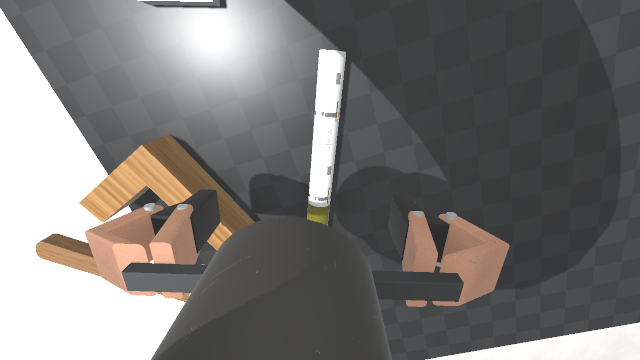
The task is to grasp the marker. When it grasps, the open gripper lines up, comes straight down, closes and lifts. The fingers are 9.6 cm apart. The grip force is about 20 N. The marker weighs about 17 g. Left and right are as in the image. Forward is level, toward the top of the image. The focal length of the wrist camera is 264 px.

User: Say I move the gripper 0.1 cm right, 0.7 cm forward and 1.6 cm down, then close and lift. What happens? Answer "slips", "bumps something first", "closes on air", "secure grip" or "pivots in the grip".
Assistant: closes on air
